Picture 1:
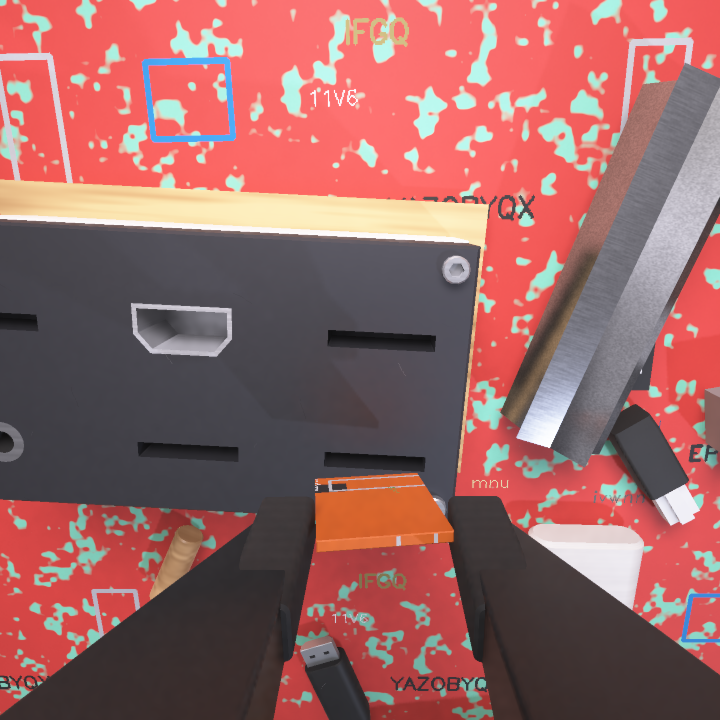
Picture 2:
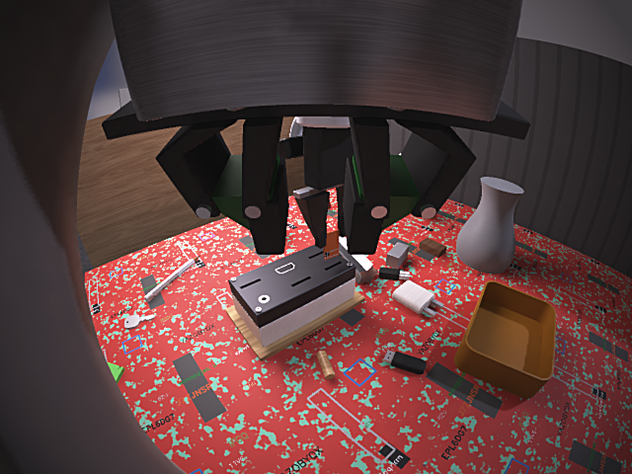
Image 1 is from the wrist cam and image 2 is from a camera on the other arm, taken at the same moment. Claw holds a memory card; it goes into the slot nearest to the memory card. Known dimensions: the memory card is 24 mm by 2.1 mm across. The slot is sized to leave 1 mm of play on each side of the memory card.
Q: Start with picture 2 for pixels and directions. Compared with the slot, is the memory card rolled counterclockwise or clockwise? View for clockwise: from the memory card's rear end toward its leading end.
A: counterclockwise

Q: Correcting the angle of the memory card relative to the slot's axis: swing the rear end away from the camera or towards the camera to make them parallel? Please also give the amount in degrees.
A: 12 deg towards
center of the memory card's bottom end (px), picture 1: (366, 479)
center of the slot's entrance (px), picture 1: (374, 461)
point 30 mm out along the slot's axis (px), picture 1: (373, 530)
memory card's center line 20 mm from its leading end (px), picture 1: (377, 514)
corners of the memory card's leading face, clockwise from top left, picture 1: (314, 478), (416, 472), (416, 481), (315, 487)
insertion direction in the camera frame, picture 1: [0.02, -0.26, 0.97]
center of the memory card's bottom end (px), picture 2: (331, 257)
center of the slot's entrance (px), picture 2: (333, 265)
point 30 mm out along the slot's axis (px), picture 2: (333, 244)
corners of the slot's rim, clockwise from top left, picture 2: (324, 269), (340, 261), (342, 262), (326, 270)
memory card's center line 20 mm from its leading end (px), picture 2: (331, 241)
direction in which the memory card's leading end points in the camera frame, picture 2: [0.03, 0.95, 0.30]
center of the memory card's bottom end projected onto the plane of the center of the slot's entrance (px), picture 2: (331, 265)
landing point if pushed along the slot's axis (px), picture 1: (367, 456)

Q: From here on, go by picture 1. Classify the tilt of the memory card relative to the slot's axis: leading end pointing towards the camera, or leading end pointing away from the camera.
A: away

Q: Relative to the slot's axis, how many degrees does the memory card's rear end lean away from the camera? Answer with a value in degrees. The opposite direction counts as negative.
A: -10
